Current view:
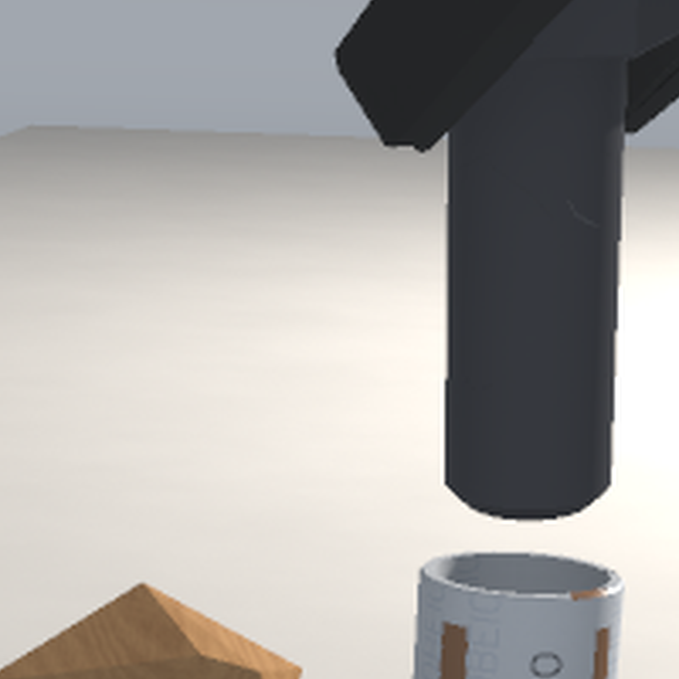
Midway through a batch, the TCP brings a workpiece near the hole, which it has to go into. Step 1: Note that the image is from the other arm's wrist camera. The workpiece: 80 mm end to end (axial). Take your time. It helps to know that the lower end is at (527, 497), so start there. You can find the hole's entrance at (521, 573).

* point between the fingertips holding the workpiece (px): (483, 103)
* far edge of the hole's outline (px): (522, 553)
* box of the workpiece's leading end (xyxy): [462, 475, 591, 520]
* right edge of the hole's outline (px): (610, 578)
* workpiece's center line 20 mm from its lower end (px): (531, 319)
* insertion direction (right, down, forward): [-0.03, 0.96, 0.27]
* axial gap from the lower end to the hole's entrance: 0.0083 m
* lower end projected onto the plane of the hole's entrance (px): (522, 571)
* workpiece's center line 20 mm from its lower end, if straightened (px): (539, 313)

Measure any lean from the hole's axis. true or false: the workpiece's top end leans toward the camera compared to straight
true

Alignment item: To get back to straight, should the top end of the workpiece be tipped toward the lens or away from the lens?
The top end should be tipped 9° away from the lens.

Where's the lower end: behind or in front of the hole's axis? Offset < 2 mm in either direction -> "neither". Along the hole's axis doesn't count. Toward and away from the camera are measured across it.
neither
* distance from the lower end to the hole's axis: 0.0006 m
